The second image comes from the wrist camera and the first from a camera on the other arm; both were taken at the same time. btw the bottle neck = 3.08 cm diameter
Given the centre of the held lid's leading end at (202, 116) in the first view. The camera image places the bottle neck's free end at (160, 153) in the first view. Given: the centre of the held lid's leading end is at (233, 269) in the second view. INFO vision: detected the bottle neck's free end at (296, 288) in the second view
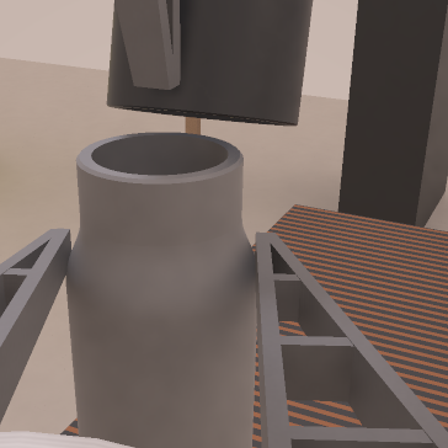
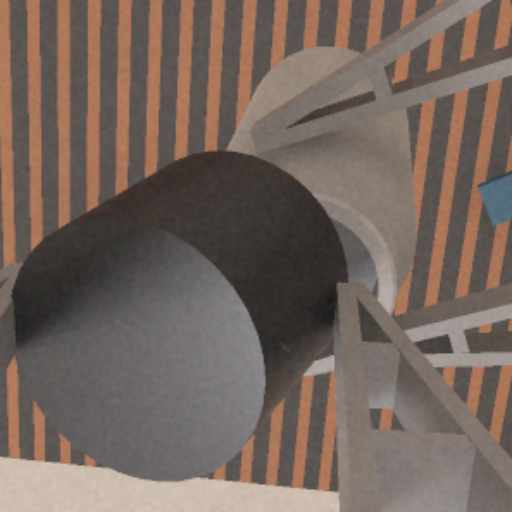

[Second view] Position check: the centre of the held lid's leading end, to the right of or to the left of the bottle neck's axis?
left

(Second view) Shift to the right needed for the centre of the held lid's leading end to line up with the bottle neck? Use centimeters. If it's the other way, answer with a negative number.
1.0

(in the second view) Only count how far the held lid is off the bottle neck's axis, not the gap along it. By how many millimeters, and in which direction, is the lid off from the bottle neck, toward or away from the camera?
2 mm toward the camera

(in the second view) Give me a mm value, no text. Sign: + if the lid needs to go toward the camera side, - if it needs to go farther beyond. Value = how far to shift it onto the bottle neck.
-2

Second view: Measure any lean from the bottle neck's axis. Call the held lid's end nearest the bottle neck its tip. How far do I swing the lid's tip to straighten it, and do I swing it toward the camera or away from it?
4.5°, away from the camera

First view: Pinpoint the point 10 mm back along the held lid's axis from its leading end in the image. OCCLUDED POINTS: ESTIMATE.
(207, 61)

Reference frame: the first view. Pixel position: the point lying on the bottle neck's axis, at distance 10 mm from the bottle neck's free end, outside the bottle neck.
(158, 99)

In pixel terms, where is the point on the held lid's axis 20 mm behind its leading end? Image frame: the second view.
(173, 320)

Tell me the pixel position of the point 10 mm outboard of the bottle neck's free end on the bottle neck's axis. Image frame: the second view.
(291, 313)

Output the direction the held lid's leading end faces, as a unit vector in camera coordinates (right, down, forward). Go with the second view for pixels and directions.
[0.40, -0.40, 0.83]

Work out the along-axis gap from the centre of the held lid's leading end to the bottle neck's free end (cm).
0.5

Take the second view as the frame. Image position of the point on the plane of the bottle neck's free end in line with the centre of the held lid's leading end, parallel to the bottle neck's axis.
(237, 257)

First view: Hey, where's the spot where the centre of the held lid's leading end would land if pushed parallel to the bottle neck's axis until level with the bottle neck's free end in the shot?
(202, 143)
